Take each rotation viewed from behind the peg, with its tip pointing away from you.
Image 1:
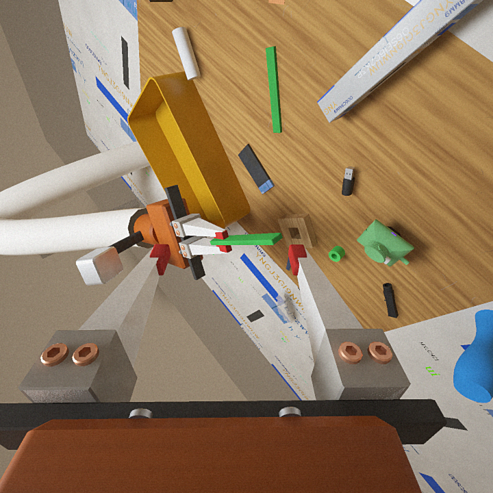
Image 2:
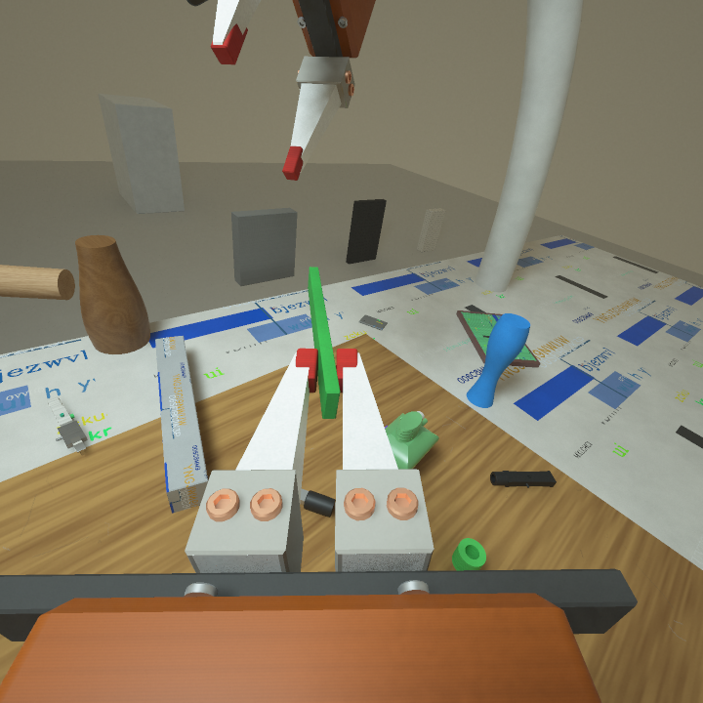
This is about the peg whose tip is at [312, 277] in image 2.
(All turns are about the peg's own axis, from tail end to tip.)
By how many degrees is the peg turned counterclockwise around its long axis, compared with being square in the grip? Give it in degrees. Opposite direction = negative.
-7
